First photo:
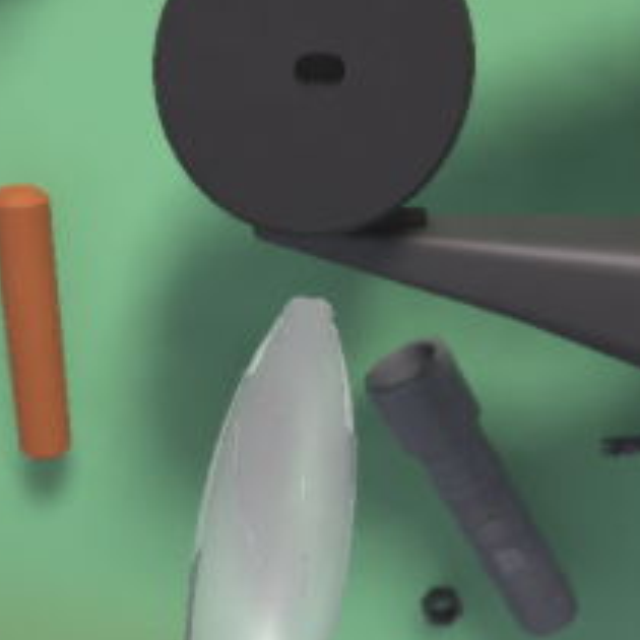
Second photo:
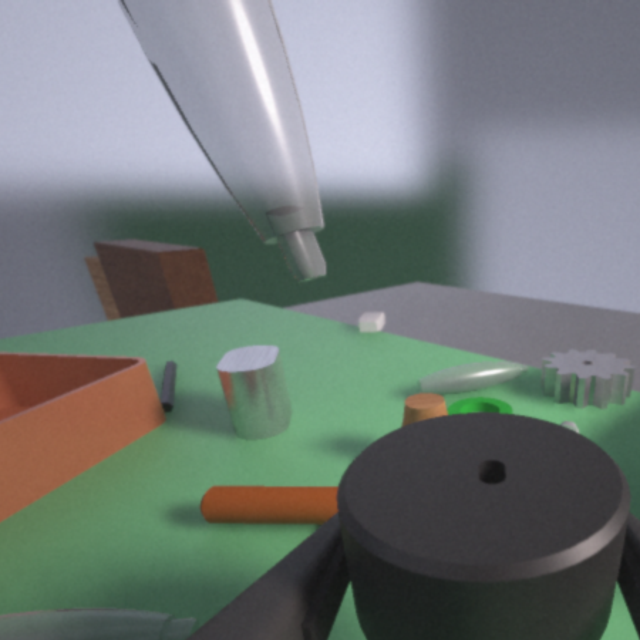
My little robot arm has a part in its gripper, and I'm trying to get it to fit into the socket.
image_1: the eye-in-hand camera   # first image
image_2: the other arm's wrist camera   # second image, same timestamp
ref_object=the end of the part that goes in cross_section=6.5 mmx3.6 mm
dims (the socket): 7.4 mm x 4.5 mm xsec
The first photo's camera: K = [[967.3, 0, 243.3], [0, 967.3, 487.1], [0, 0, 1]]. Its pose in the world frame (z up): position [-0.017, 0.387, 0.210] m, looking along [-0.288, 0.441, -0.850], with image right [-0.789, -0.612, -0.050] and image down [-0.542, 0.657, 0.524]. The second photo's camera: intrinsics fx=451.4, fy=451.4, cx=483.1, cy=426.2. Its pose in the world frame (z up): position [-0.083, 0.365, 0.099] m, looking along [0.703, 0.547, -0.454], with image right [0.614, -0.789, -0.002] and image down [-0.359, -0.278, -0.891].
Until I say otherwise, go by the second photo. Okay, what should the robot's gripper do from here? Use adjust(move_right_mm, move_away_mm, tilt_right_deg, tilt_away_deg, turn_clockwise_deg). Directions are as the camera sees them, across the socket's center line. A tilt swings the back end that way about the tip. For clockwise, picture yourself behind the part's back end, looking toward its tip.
adjust(23.9, -4.7, 15, -8, 0)

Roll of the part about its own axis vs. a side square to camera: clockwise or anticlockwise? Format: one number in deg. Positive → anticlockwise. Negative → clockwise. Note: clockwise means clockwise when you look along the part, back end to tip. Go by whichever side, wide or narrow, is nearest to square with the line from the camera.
-20.6
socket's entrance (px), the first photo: (319, 70)
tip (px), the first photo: (309, 306)
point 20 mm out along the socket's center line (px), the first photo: (320, 95)
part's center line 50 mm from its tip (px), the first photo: (260, 623)
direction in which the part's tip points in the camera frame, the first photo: [0.14, -0.74, 0.66]
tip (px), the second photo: (312, 278)
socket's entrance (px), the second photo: (492, 471)
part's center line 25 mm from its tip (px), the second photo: (222, 58)
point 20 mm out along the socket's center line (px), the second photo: (493, 352)
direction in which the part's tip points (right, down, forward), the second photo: [0.28, 0.89, 0.35]
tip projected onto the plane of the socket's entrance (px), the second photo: (343, 469)
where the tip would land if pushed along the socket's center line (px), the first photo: (309, 237)

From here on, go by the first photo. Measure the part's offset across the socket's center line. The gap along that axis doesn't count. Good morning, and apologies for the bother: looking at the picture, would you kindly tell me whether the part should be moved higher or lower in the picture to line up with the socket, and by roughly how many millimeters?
Higher, by 24.4 mm

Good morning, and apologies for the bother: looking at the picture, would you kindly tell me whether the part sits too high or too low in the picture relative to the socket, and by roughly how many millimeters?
Too low, by 24.4 mm
